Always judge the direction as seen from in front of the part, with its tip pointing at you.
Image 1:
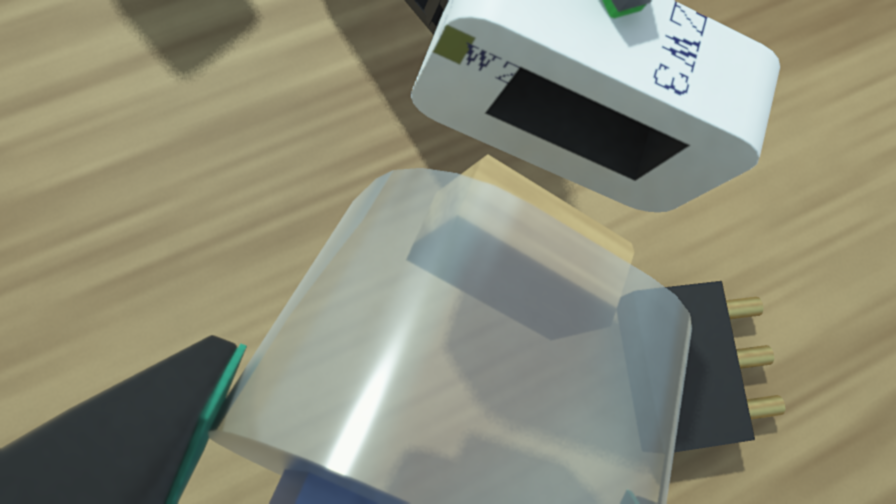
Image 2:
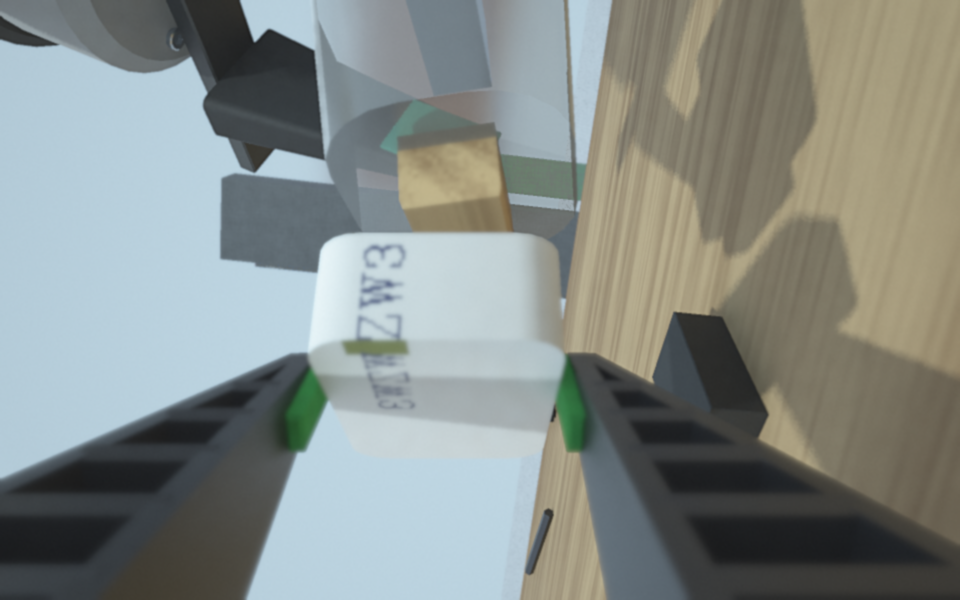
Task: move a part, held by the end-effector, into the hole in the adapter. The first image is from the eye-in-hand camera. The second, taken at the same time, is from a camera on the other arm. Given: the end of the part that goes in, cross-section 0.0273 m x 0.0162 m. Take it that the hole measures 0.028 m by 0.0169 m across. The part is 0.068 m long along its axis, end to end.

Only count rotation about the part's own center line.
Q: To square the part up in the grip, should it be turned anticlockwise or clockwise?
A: Clockwise
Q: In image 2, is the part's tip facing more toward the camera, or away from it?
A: Toward
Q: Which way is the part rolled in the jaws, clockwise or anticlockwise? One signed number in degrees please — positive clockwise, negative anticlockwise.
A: -8
